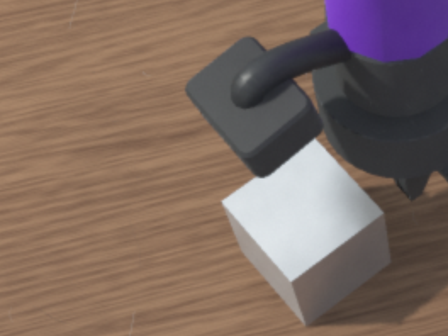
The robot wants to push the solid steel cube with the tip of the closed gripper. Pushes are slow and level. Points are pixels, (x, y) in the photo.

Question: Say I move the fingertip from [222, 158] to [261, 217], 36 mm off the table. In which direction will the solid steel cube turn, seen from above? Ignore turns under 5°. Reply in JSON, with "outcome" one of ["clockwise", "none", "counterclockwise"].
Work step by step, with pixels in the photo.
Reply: In the photo, it goes mostly down.
The center of mass is at [309, 233]. Projected to the push's height, it's at [307, 226].
The push's line passes left of the center of mass.
Pushing down, left of the center of mass, turns it counterclockwise.
Answer: {"outcome": "counterclockwise"}
